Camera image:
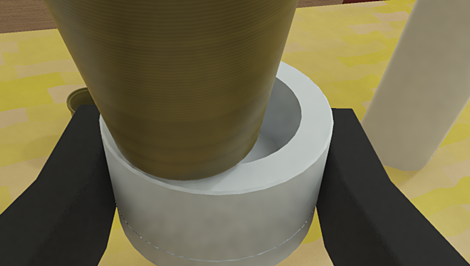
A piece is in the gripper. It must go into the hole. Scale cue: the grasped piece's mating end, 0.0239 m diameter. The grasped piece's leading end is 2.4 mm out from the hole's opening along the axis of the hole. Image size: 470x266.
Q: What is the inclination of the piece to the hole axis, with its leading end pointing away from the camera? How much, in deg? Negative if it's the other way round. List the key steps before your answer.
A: If it were straight, the piece would be seen about 51° from end-on
It's seen about 43° from end-on
Its tail end leans 51 - 43 = 8° nearer to the camera, so its leading end points further from the camera
Final answer: 8
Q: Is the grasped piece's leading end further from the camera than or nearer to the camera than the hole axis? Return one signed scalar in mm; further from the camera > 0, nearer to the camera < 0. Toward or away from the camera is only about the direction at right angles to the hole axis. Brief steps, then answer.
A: Leading end at (187, 121), hole at (218, 107)
Gap along the axis ≈ 2.4 mm
Pushed straight in, it lands at (188, 132)
Its miss has a component of 24.7 px nearer to the camera
Scale that way ≈ 3.66 px/mm
Offset = 24.7 / 3.66 = 6.7 mm
Final answer: -6.7
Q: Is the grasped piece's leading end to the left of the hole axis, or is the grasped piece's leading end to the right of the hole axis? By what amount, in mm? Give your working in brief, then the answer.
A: Leading end at (187, 121), hole at (218, 107)
Gap along the axis ≈ 2.4 mm
Pushed straight in, it lands at (188, 132)
Its miss has a component of 30.8 px to the left
Scale that way ≈ 5.8 px/mm
Offset = 30.8 / 5.8 = 5.3 mm
Final answer: 5.3 mm left
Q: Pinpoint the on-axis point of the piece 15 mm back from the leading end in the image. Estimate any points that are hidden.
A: (181, 48)
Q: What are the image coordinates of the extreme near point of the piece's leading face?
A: (187, 180)
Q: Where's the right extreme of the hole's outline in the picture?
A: (300, 106)
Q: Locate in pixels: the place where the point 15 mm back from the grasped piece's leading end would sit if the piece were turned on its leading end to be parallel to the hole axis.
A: (183, 40)
